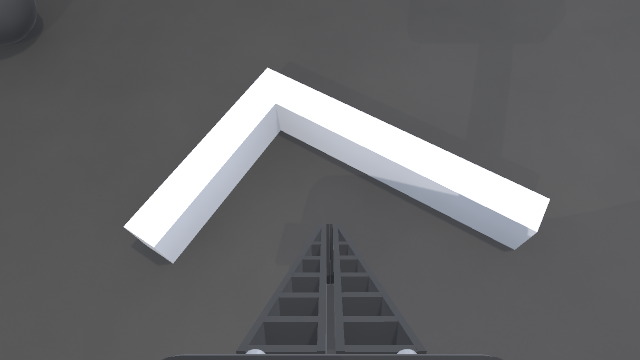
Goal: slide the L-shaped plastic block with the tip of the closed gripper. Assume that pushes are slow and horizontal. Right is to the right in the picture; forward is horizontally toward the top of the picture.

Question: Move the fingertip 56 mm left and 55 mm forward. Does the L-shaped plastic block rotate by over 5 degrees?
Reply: Yes

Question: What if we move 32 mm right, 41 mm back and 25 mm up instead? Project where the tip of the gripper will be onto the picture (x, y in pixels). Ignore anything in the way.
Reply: [433, 317]

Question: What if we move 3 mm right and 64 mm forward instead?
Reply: [334, 107]
